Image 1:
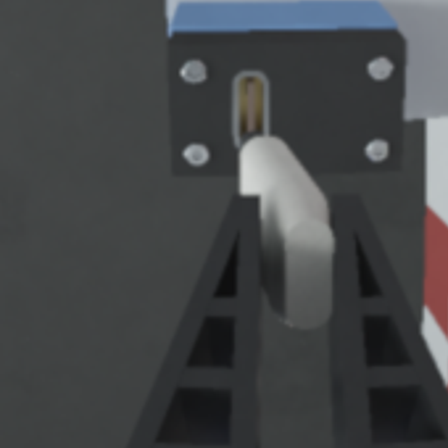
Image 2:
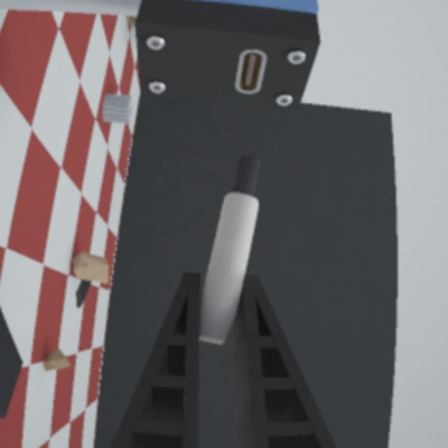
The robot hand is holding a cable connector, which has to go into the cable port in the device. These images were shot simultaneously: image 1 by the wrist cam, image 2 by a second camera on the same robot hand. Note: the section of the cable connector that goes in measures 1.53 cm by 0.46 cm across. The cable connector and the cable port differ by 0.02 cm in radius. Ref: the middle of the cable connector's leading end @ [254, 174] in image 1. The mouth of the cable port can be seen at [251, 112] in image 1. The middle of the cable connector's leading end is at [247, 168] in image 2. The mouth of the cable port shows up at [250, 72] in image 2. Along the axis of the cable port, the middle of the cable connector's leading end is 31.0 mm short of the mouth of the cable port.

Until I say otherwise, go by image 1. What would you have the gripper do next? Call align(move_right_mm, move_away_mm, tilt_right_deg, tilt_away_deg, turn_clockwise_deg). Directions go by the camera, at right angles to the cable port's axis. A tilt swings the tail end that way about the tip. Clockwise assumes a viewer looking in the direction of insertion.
align(0.0, 0.2, -8, 6, 0)
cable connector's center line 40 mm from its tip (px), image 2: [210, 336]
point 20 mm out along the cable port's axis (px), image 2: [248, 131]
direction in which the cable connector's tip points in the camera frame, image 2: [0.22, -0.84, 0.49]
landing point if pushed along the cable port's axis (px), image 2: [250, 72]
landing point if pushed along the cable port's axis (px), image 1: [251, 111]
